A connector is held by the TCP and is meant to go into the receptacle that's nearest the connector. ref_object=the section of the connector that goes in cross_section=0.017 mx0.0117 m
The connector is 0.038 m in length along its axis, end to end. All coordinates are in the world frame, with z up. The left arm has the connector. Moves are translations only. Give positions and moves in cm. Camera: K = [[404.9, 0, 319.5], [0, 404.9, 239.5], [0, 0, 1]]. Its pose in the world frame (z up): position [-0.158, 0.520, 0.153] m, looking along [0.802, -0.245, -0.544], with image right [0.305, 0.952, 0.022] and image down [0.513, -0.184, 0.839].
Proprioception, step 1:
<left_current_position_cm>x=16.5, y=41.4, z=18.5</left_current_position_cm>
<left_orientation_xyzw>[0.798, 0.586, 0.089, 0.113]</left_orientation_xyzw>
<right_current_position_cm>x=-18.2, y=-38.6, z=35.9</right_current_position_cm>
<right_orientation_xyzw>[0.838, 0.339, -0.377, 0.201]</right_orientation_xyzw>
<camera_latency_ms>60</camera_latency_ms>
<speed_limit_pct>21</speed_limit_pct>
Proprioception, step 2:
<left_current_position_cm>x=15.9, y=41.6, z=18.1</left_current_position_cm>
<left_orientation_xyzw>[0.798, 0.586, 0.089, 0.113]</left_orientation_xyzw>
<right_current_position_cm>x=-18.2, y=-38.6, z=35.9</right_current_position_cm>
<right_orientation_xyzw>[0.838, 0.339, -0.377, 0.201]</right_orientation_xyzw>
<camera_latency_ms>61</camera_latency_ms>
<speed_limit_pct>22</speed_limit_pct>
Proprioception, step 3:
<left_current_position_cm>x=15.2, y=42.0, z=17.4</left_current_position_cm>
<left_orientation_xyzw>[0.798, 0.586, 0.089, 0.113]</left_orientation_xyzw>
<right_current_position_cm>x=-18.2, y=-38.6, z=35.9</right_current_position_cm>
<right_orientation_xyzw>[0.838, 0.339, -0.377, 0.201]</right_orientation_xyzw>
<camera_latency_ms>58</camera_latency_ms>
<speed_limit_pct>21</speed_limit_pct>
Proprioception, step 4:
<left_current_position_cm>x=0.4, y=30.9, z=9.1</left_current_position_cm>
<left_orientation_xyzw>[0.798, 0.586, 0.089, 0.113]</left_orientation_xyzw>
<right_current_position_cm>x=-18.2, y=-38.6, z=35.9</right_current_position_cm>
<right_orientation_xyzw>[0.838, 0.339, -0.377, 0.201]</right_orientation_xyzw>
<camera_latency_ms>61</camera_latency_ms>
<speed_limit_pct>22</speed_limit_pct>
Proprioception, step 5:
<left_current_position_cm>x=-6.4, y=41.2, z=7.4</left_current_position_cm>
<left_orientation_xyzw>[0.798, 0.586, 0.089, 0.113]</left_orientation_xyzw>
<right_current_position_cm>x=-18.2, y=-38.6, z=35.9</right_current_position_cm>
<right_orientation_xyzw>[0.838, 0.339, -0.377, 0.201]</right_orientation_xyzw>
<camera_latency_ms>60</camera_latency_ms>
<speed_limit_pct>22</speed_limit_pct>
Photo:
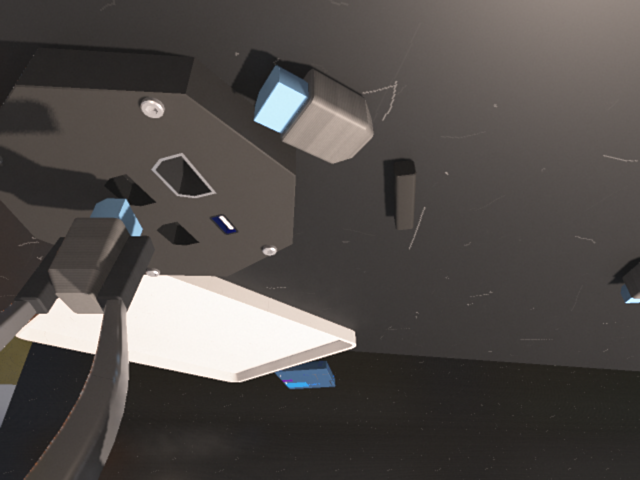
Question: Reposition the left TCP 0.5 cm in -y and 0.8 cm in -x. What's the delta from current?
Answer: x=-0.8, y=-0.5, z=0.0
